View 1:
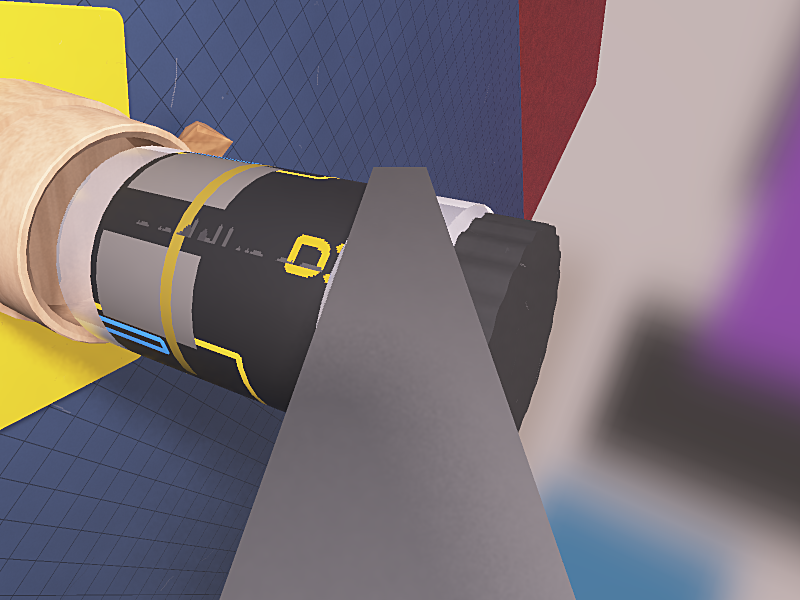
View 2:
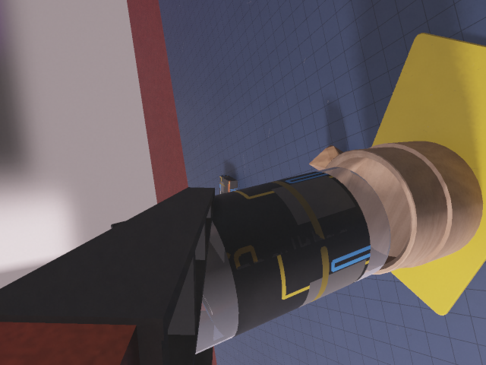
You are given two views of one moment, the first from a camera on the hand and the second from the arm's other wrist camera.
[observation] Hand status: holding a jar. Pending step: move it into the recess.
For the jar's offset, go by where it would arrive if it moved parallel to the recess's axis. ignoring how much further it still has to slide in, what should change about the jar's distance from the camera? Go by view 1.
make it farther

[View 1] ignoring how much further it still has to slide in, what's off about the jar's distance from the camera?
it's too close

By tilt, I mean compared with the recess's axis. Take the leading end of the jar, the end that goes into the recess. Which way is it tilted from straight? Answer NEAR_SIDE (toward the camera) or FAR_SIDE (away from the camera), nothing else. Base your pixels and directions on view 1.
FAR_SIDE

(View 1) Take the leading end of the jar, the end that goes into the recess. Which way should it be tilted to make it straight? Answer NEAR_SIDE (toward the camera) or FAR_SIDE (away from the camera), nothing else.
NEAR_SIDE

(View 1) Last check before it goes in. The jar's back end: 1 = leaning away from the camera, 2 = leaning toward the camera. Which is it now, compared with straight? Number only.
2

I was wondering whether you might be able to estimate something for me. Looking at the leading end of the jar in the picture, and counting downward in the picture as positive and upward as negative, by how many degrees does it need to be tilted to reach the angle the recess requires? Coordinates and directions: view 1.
-5°

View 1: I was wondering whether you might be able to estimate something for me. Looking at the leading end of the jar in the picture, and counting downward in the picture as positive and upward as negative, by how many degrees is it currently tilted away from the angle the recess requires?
+5°
